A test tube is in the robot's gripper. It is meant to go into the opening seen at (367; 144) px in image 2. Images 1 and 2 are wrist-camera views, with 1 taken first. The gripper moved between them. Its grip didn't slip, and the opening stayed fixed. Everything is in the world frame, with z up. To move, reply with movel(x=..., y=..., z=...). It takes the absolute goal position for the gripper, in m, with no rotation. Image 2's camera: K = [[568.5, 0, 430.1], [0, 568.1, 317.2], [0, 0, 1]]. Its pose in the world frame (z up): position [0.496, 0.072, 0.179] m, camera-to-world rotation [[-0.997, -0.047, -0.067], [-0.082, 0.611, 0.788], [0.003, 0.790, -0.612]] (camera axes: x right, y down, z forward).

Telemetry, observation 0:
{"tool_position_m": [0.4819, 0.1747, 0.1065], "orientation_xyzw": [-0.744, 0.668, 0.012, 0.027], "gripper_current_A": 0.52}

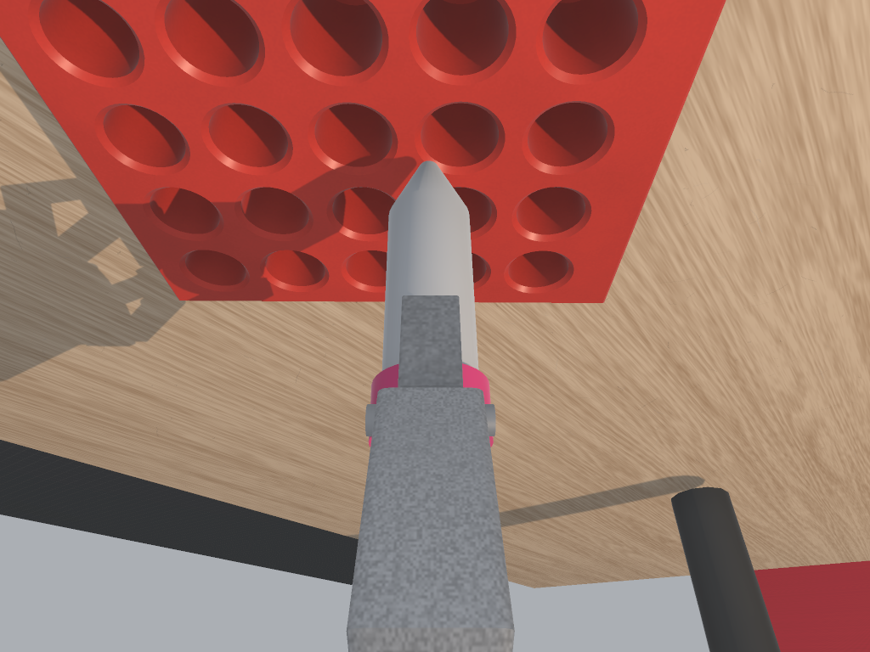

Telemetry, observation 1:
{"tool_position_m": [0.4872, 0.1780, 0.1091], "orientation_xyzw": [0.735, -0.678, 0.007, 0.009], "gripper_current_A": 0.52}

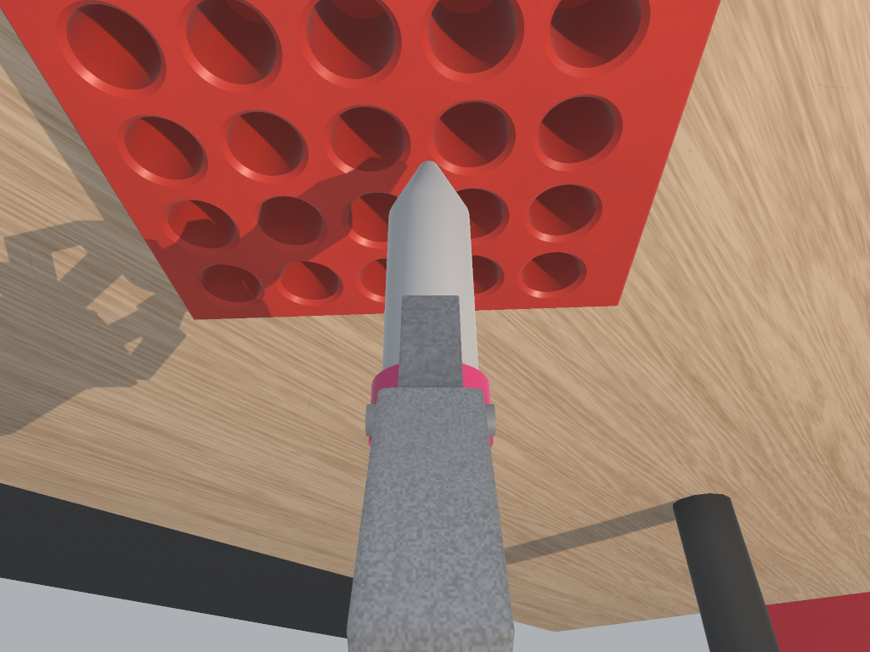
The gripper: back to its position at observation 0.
movel(x=0.4819, y=0.1747, z=0.1065)
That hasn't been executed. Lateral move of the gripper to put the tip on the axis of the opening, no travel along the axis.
movel(x=0.5050, y=0.1784, z=0.1091)
